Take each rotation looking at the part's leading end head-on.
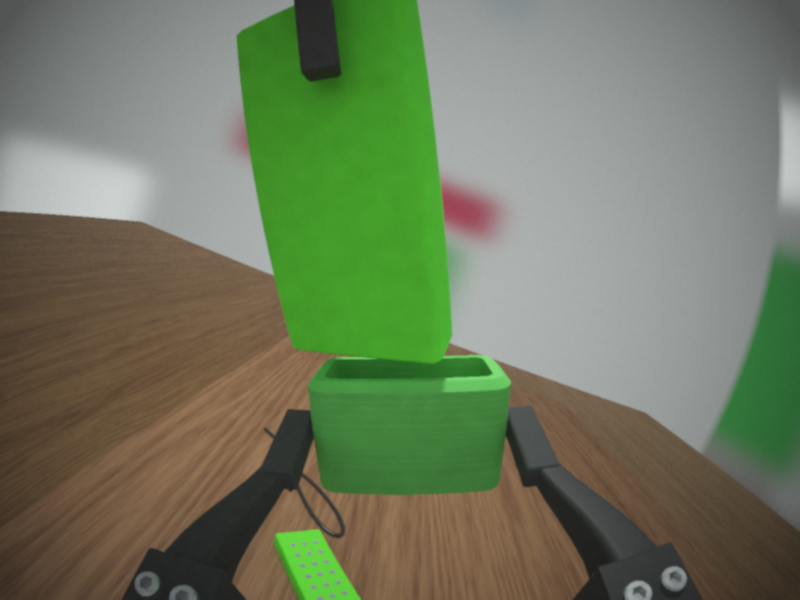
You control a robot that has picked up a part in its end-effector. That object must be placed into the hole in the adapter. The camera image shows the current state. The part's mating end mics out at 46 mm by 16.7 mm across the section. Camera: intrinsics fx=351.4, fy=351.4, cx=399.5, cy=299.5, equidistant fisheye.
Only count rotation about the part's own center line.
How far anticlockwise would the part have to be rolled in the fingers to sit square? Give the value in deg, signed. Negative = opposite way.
-24

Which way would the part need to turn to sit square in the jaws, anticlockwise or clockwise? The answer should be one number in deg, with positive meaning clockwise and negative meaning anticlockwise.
24
